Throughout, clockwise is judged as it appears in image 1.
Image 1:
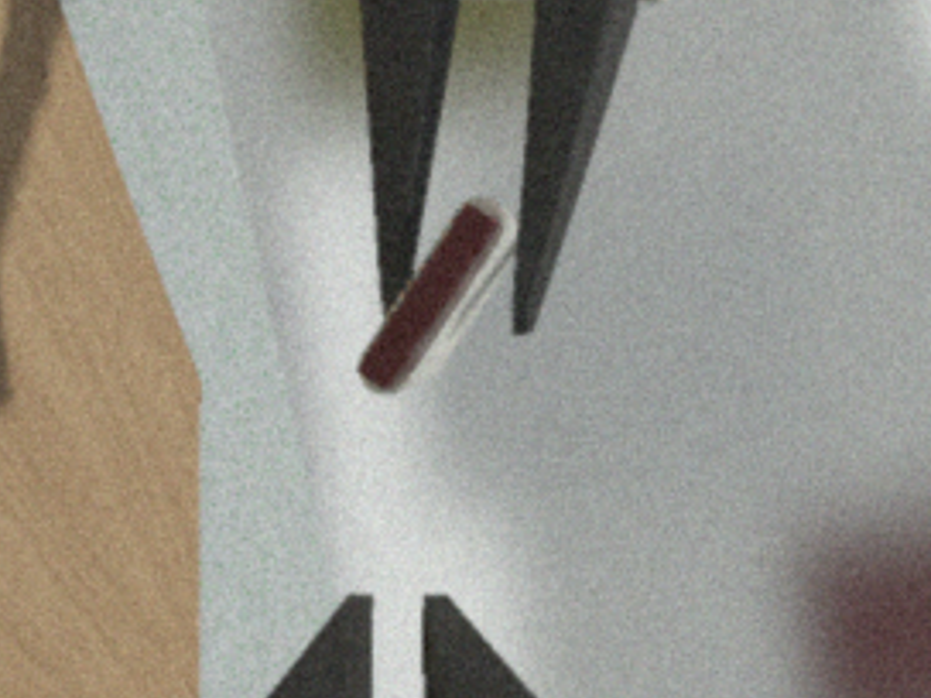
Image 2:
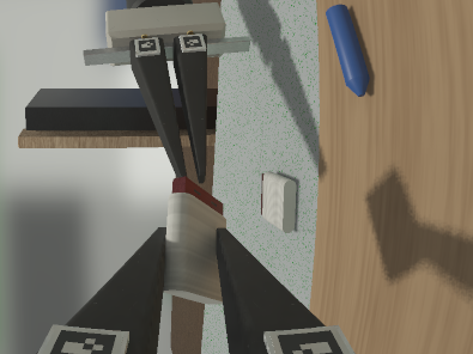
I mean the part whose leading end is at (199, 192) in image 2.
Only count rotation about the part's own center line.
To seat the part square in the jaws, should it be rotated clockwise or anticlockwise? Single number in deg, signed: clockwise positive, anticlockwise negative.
-31
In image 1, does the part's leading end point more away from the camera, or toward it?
Toward
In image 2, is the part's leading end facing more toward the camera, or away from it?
Away
